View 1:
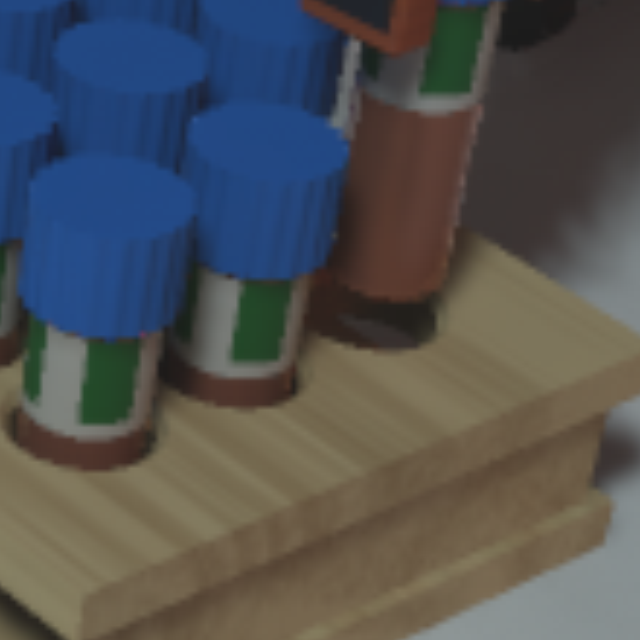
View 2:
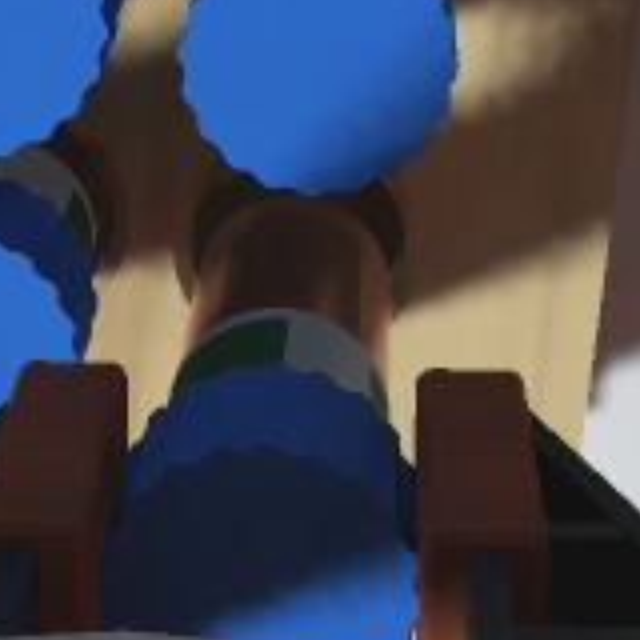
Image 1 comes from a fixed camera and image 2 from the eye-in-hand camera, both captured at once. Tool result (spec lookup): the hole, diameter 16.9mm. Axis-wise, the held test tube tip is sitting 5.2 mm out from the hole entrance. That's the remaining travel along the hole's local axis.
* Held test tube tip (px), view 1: (382, 273)
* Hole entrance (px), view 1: (369, 307)
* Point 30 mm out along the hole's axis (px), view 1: (415, 80)
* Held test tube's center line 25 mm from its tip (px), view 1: (419, 82)
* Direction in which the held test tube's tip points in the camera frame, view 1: [-0.06, 0.75, 0.66]
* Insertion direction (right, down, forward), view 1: [-0.07, 0.75, 0.66]
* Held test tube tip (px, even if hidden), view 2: (293, 282)
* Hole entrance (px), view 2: (296, 249)
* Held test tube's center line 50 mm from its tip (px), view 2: (259, 585)
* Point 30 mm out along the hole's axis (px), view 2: (282, 398)
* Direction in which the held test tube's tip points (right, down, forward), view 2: [0.01, -0.21, 0.98]
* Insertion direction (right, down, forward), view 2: [0.01, -0.21, 0.98]
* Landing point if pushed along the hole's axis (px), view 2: (296, 260)
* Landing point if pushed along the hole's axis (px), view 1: (374, 310)

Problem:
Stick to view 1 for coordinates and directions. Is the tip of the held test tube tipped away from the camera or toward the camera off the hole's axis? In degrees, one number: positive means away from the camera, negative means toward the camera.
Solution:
0.3

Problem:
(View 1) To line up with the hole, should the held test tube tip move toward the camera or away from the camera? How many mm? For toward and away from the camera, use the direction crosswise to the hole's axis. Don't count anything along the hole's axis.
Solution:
Away, 0.5 mm

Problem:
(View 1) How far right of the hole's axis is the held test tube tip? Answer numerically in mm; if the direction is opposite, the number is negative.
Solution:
0.7
